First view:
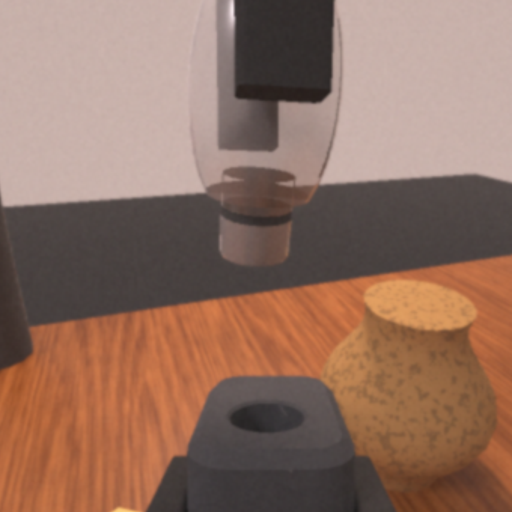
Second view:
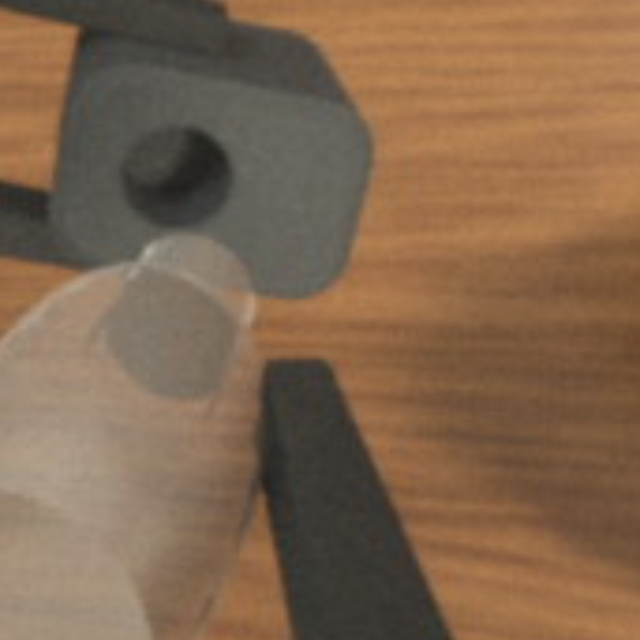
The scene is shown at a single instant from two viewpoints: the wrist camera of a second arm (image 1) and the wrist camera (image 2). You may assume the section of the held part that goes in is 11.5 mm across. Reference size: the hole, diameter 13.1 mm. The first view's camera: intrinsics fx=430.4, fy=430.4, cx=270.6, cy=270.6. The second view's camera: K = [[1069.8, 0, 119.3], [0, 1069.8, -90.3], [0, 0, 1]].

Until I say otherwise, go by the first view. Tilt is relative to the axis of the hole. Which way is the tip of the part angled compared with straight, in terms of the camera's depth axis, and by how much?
Away from the camera, 20.0°

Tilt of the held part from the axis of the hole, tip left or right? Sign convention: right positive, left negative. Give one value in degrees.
-4.2

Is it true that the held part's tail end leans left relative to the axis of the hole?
No

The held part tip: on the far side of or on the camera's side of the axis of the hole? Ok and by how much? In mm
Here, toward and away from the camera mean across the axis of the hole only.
Camera's side, 0.5 mm
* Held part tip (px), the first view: [253, 253]
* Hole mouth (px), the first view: [267, 414]
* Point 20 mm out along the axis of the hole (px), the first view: [267, 301]
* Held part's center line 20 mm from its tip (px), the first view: [262, 129]
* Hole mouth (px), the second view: [176, 180]
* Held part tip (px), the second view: [195, 289]
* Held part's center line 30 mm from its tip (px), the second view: [71, 520]
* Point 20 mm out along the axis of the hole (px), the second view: [189, 266]
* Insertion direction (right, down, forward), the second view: [-0.01, -0.19, 0.98]
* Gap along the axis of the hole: 28.2 mm
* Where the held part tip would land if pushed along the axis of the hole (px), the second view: [176, 162]
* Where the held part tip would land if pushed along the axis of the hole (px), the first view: [254, 415]
